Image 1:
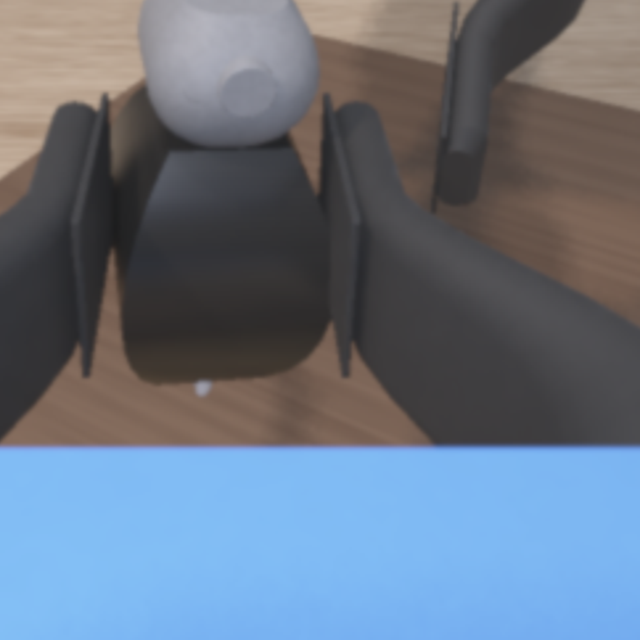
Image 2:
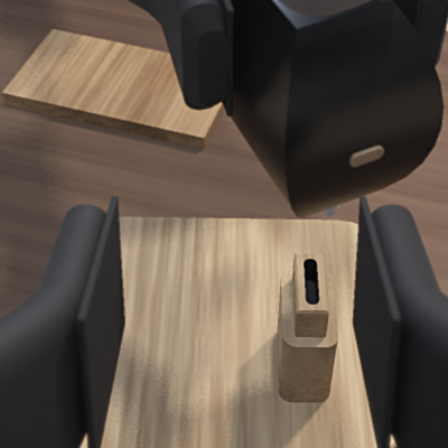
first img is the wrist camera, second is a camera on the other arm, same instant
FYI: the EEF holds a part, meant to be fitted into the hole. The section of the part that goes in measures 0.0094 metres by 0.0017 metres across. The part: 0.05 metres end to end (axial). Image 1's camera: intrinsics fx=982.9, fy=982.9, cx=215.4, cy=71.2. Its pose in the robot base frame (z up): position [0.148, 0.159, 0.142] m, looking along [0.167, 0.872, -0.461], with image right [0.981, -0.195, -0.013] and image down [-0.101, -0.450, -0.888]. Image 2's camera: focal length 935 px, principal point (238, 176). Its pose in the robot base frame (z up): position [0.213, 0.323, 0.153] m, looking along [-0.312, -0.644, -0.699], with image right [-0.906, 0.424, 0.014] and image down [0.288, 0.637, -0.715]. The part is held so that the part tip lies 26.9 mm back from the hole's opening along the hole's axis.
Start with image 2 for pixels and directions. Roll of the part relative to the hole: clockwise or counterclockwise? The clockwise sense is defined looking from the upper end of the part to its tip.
counterclockwise

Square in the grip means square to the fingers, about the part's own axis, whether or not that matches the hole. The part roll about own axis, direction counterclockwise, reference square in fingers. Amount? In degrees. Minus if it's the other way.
9

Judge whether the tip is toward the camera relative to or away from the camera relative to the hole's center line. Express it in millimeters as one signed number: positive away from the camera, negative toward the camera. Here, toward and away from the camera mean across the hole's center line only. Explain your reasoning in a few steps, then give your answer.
Image 2: tip at (320, 199), hole at (311, 281)
Image 1: tip at (198, 371), hole at (180, 571)
Let g be the gap along the axis, d the offset away from image 2's camera, and s the offset to the right in image 2
s ≈ 0.0 mm
In image 2 it looks 11.6 mm out along the axis: 0.64 g + 0.77 d = 11.6
In image 1 it looks 20.9 mm out along the axis: 0.58 g - 0.73 d + 0.36 s = 20.9
Solving: g = 26.9 mm, d = -7.3 mm
Answer: -7.3

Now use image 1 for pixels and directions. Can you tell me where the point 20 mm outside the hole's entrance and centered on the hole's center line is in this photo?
(175, 458)

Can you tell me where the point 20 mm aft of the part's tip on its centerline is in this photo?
(209, 237)

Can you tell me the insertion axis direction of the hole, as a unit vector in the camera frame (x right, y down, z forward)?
[0.01, 0.89, 0.46]

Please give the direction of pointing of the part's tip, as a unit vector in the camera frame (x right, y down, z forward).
[-0.07, 0.87, 0.48]

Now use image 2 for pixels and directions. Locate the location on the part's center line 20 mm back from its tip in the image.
(318, 90)

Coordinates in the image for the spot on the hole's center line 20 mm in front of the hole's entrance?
(320, 198)

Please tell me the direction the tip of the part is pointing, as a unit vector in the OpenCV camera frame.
[0.07, 0.72, 0.69]

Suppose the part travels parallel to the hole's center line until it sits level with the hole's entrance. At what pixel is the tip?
(307, 314)

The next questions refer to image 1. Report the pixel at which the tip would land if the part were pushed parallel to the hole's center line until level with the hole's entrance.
(202, 525)

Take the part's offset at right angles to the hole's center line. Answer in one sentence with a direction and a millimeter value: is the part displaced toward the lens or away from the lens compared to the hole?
It is displaced 6.5 mm away from the lens.
